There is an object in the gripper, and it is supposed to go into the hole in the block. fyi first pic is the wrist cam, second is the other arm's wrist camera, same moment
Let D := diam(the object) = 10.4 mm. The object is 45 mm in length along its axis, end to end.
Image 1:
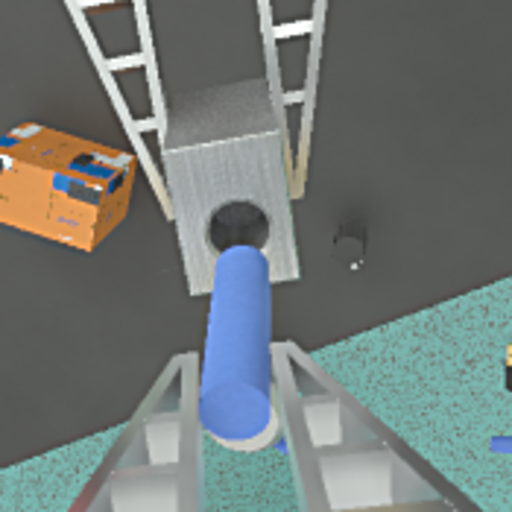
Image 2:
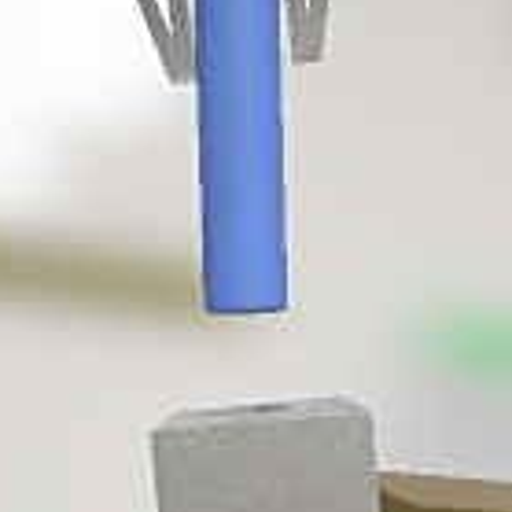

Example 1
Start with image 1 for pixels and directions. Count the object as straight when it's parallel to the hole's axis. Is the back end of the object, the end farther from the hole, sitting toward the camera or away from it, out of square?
Away from it

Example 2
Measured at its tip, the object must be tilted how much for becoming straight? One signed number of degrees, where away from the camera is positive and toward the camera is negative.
+3.3°

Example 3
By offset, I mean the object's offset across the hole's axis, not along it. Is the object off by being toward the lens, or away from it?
Away from the lens, 3 mm.
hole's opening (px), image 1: [239, 232]
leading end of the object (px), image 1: [242, 270]
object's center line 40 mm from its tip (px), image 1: [235, 390]
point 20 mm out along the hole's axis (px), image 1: [241, 270]
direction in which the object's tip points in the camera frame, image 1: [0.09, -0.50, 0.86]
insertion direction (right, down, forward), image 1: [0.04, -0.45, 0.89]
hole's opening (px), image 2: [253, 409]
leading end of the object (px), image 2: [246, 310]
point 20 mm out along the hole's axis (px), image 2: [238, 243]
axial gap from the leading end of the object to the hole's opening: 12 mm
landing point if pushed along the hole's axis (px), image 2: [254, 407]
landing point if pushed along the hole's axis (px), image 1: [240, 247]
